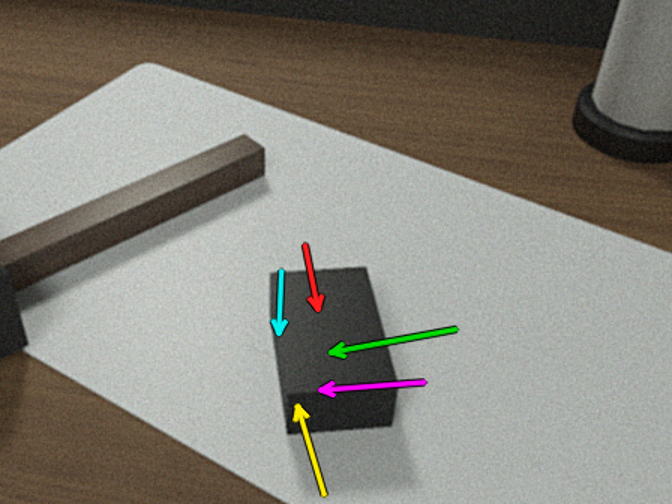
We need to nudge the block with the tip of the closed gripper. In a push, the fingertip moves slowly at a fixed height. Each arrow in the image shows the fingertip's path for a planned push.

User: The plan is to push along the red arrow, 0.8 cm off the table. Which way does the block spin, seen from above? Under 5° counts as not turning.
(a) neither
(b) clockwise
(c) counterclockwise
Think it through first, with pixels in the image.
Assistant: The push goes from (305, 245) to (318, 309).
In the image, it goes mostly down.
The center of mass is at (328, 346). Projected to the push's height, it's at (327, 356).
The push's line passes through the center of mass.
Pushing down, through the center of mass, slides it with almost no turn.
Answer: a
